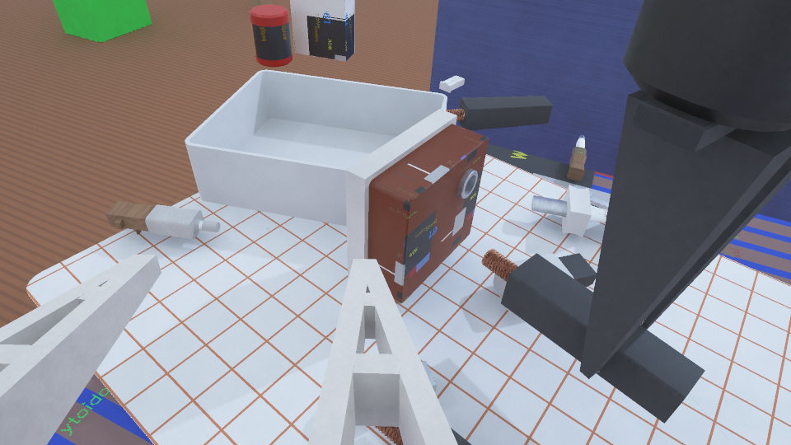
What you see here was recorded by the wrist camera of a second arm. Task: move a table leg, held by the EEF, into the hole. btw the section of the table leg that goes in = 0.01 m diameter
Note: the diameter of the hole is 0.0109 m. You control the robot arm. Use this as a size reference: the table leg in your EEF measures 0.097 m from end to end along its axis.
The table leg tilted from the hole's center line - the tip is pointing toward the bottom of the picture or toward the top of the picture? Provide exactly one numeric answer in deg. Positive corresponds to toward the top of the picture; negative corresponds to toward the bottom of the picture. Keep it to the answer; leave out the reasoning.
+7
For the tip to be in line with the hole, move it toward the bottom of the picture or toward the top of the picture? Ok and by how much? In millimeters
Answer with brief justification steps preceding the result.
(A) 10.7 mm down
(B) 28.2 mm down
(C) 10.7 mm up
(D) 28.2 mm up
Tip at (487, 256), hole at (470, 185)
Gap along the axis ≈ 23.2 mm
Pushed straight in, it lands at (448, 236)
Its miss has a component of 55.6 px toward the bottom of the picture
Scale that way ≈ 1.97 px/mm
Offset = 55.6 / 1.97 = 28.2 mm
Answer: D
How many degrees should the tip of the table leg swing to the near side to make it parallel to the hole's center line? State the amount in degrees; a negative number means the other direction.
+9
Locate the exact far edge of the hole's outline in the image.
(473, 187)
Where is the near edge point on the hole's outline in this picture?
(467, 182)
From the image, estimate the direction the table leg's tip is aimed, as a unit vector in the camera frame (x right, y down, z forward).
[-0.66, -0.50, 0.56]
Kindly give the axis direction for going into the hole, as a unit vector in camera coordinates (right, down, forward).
[-0.80, -0.42, 0.43]
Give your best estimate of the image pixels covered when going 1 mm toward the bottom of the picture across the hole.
2.0
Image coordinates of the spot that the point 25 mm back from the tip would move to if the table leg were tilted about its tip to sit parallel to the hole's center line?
(534, 280)
